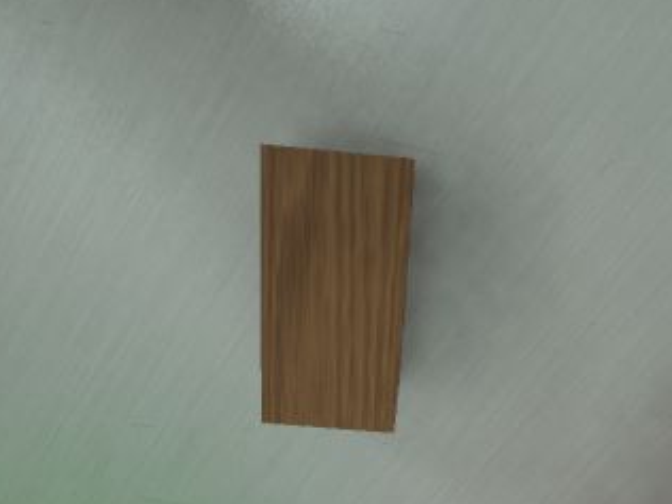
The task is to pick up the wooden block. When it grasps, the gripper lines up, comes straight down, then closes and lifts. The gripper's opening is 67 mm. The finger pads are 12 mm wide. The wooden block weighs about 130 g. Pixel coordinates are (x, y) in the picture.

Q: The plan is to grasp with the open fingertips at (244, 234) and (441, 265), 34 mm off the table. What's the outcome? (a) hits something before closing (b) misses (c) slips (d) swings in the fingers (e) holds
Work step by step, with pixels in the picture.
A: Way in: clear.
The fingers overlap it by 21 mm from their tips.
Width at the pads: 45 mm
Once gripped, the pads press on it head-on.
Weight: about 130 g
Center of mass: (341, 286), 13 mm horizontally from the middle of where it's gripped
The pads can hold that.
Answer: e
